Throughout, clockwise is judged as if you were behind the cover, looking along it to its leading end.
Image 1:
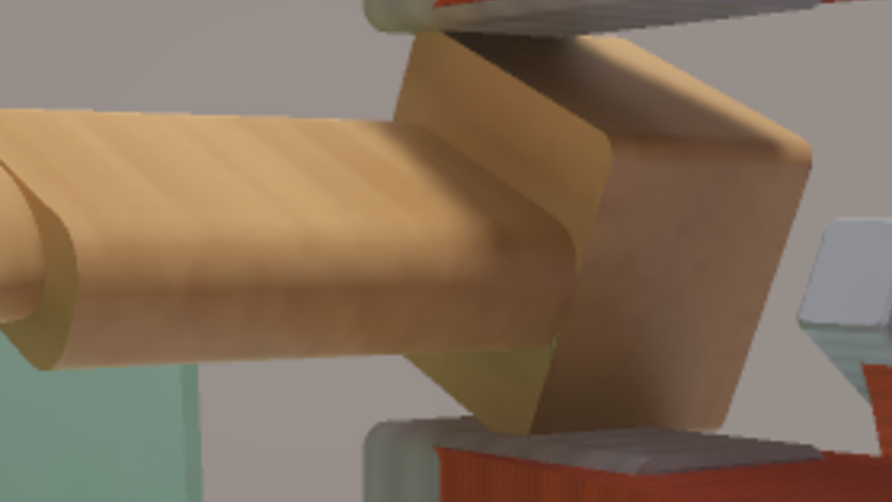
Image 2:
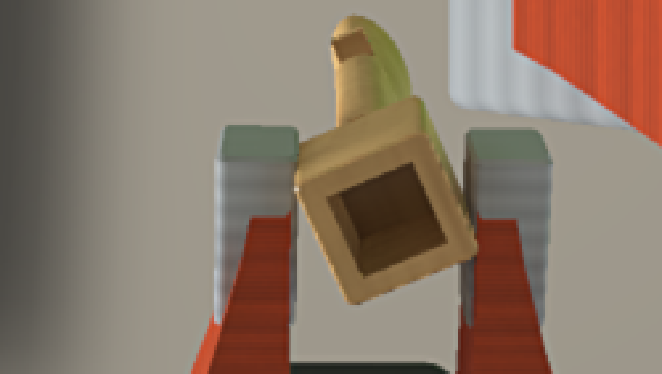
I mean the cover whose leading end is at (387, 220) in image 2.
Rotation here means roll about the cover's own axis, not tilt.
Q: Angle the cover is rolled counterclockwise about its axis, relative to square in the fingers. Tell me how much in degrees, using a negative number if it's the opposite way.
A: -24.6
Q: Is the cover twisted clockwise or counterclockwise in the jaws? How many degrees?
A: clockwise, 24.6°
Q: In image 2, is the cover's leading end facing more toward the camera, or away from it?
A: toward
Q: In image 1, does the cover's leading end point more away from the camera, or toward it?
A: away
